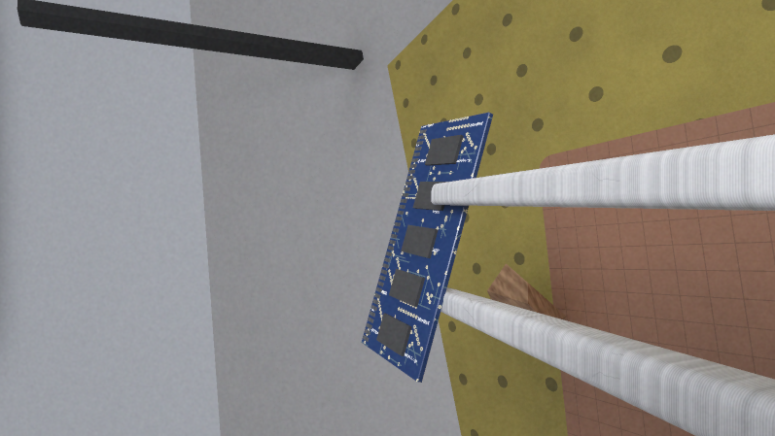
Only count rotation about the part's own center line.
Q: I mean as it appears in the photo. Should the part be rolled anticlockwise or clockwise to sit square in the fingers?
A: Anticlockwise

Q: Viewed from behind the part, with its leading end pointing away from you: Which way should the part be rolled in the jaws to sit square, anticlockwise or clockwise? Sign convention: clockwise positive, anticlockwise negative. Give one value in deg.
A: -17

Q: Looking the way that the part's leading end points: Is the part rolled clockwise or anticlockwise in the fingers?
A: Clockwise

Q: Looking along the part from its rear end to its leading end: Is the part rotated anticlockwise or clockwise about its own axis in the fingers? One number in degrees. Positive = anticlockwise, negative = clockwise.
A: -17
